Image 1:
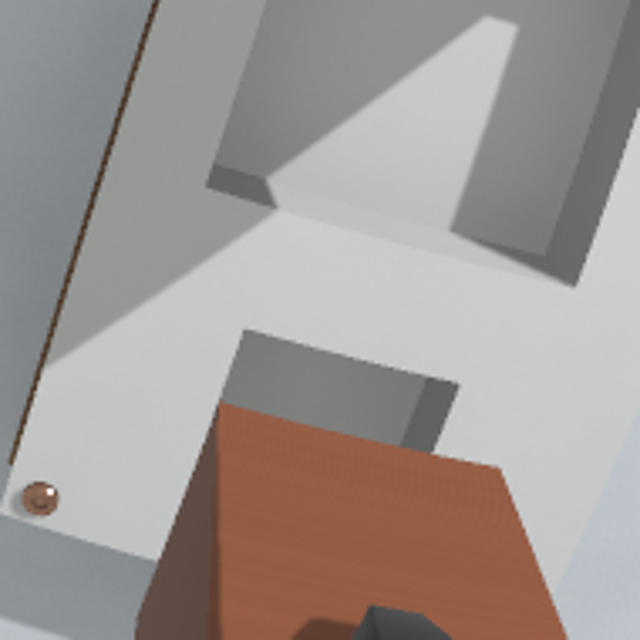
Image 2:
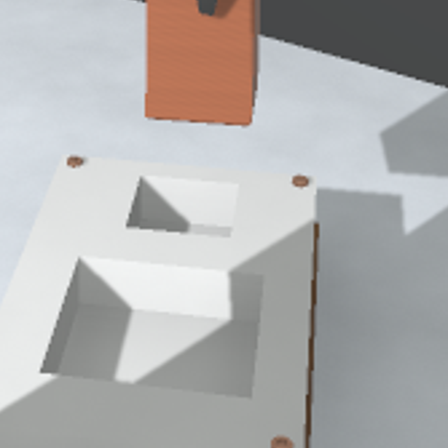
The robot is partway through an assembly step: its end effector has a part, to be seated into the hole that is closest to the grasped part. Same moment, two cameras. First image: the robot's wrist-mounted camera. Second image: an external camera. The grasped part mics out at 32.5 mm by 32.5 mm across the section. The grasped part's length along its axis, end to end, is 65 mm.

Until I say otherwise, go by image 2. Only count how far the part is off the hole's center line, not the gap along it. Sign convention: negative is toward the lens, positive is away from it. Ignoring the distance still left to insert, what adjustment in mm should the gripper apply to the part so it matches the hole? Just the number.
9
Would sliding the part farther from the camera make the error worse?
No
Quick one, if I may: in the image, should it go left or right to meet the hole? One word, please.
left
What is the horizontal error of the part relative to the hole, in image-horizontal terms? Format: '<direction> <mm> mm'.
right 6 mm
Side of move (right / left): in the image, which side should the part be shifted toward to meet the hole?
Left
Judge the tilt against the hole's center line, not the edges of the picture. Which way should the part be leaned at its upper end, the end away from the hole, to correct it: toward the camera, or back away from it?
Toward the camera
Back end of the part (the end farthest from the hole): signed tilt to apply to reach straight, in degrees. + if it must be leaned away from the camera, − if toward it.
-4°
